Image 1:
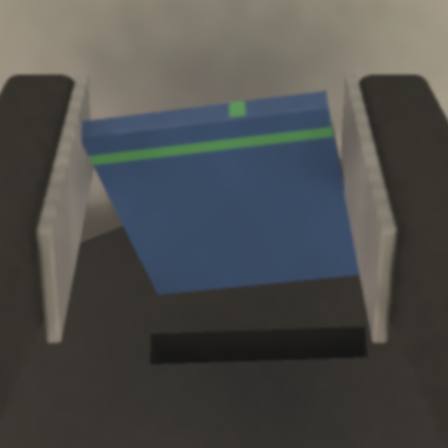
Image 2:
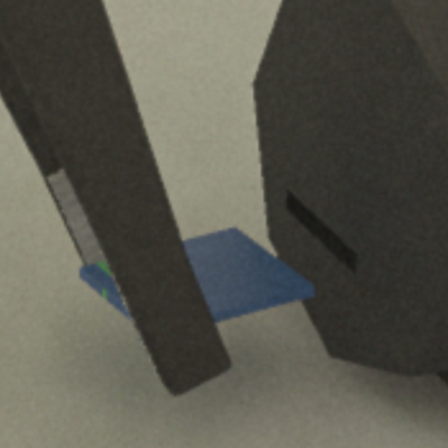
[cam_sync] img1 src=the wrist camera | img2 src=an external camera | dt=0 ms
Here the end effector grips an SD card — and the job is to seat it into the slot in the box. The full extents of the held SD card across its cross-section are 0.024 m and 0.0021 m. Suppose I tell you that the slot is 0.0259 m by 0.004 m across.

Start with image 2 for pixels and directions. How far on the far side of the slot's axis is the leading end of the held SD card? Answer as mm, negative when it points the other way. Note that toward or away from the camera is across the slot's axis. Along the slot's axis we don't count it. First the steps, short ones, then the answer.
Image 2: leading end at (274, 260), slot at (320, 230)
Image 1: leading end at (258, 277), slot at (257, 345)
Let g be the gap along the axis, d the offset away from image 2's camera, and s the offset downward in image 2
s ≈ 3.7 mm
In image 2 it looks 8.5 mm out along the axis: 0.9 g + 0.44 d = 8.5
In image 1 it looks 0.9 mm across the axis (right is positive): 0.89 d - 0.46 s = 0.9
Solving: g = 8.0 mm, d = 2.9 mm
Final answer: 2.9
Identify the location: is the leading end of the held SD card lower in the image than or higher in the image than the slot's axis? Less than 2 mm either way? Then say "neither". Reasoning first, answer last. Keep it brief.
Leading end at (274, 260), slot at (320, 230)
Gap along the axis ≈ 8.0 mm
Pushed straight in, it lands at (316, 252)
Its miss has a component of 21.0 px down in the image
Scale that way ≈ 5.75 px/mm
Offset = 21.0 / 5.75 = 3.7 mm
Final answer: Lower
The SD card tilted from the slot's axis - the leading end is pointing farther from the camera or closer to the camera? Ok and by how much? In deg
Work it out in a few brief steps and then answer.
If it were straight, the SD card would be seen about 65° from end-on
It's seen about 59° from end-on
Its back end leans 65 - 59 = 6° closer to the camera, so its leading end points farther from the camera
Final answer: Farther, 6°
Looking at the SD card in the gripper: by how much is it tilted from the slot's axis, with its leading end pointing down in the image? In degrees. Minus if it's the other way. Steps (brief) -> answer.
Leading end at (274, 260)
30 mm back along its center line: (125, 300)
If it were straight, that would be at (114, 289)
The difference has a component of 12.7 px down in the image
At about 5.86 px/mm, that's 12.7 / 5.86 = 2.2 mm
Its back end leans asin(2.2 / 30) = 4° that way, so its leading end points up in the image
Final answer: -4
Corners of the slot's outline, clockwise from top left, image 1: (151, 333), (365, 326), (368, 357), (149, 364)
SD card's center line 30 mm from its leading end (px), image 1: (205, 125)
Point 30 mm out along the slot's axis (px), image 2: (161, 259)
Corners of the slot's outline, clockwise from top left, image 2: (286, 188), (357, 254), (355, 275), (285, 208)
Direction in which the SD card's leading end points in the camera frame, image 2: [0.91, -0.25, 0.32]
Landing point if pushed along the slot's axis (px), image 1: (261, 309)
